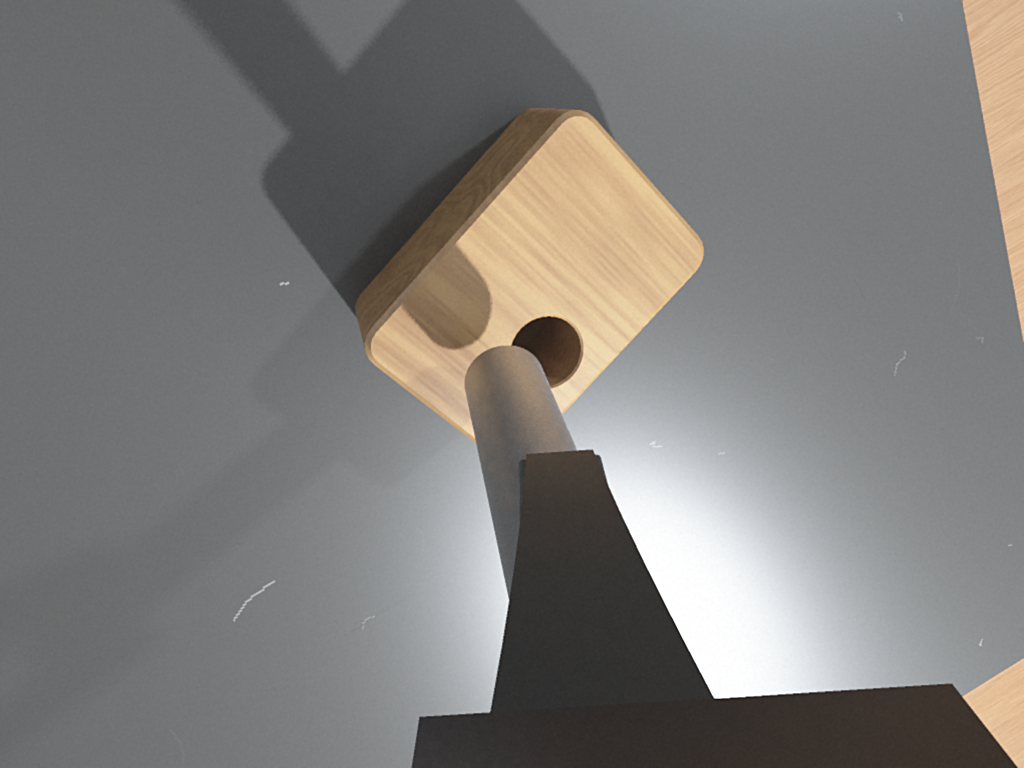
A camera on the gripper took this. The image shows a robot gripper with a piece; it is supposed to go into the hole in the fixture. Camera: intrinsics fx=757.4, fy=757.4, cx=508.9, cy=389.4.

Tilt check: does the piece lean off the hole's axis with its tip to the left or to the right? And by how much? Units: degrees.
right, 6°
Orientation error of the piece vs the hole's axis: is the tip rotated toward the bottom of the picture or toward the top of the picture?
up
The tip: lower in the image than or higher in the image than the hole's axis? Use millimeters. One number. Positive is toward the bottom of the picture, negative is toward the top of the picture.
+1
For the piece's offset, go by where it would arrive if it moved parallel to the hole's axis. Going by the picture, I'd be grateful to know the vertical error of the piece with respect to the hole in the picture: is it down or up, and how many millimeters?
Down, 1 mm
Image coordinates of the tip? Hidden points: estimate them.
(503, 378)
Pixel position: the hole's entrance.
(546, 352)
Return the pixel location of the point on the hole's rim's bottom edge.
(545, 387)
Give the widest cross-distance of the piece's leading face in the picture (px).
64 px
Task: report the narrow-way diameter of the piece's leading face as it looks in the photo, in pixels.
56 px
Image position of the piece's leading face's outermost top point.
(503, 349)
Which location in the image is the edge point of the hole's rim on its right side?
(581, 349)
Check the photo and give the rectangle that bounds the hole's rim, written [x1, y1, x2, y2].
[510, 316, 581, 387]
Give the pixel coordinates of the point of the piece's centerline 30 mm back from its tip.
(521, 437)
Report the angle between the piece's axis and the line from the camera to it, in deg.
27°
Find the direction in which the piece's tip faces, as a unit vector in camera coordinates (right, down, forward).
[-0.15, -0.45, 0.88]
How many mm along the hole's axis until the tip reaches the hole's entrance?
14 mm
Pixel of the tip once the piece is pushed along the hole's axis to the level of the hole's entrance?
(491, 362)
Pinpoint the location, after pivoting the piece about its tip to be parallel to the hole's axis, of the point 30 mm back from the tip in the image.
(535, 423)
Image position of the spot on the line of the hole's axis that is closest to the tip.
(561, 368)
